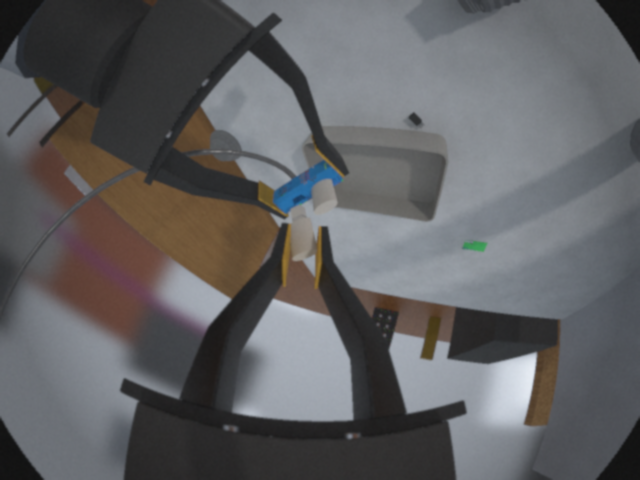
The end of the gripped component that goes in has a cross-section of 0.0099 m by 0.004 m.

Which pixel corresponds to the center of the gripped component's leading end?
(296, 208)

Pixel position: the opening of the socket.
(298, 199)

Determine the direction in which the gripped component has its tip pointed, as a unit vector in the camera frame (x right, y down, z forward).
[-0.19, -0.80, 0.57]

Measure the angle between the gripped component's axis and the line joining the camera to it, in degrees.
46 deg

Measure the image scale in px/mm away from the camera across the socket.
1.2

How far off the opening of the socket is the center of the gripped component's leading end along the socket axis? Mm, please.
10.3 mm

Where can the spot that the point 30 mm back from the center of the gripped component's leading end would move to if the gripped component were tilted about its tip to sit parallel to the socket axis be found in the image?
(297, 243)

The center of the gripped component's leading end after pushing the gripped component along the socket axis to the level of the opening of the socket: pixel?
(296, 198)

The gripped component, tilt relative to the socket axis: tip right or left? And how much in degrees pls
left, 6 deg

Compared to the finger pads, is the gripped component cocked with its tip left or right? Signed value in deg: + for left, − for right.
12

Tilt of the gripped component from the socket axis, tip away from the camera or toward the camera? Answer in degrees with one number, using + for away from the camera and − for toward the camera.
-7

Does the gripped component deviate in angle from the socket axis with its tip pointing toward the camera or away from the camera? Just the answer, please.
toward
